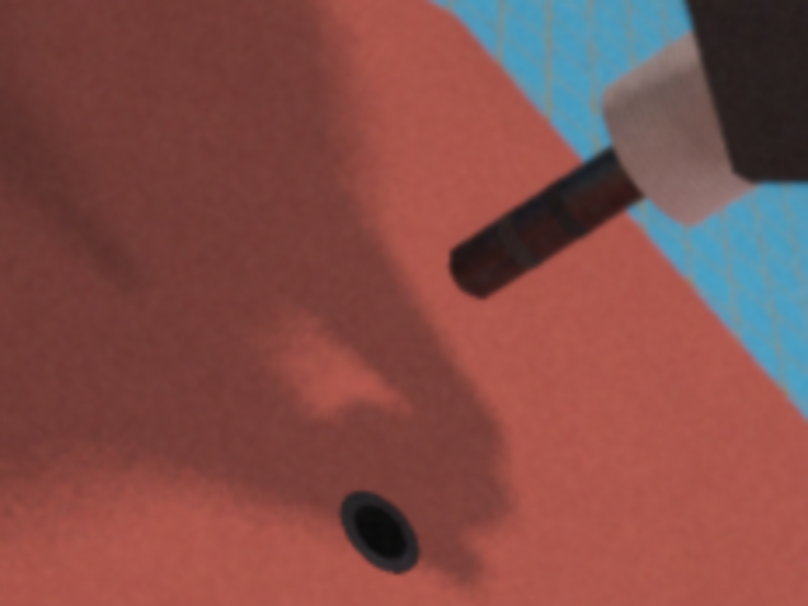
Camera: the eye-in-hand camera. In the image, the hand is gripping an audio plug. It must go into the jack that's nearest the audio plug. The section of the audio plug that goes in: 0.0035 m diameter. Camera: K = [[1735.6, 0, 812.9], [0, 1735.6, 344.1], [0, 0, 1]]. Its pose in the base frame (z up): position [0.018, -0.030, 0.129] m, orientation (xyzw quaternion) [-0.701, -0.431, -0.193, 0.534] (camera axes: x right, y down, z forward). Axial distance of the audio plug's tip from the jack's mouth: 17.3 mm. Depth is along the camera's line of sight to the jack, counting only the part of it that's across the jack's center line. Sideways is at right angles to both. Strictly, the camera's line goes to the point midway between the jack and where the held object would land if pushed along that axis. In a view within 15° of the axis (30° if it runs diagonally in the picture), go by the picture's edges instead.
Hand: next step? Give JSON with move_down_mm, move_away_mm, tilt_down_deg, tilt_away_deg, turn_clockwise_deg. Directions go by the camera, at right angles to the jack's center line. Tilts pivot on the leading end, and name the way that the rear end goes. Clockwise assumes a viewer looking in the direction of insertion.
{"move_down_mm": 8.1, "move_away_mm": 1.8, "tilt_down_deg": -8, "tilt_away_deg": 1, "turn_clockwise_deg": 0}
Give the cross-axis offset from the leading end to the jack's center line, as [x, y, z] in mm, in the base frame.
[7.1, 4.4, 0.0]
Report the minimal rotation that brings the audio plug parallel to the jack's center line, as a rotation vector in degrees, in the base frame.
[2, -8, 0]
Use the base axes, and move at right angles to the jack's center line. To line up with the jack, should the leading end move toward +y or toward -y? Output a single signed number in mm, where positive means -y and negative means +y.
-4.4
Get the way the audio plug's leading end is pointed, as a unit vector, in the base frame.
[-0.14, -0.03, -0.99]
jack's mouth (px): (380, 532)
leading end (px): (463, 277)
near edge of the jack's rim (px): (365, 546)
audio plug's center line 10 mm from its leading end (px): (597, 191)
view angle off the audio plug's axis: 61 deg
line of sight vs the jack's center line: 55 deg
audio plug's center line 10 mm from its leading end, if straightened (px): (582, 169)
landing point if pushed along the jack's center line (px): (276, 446)
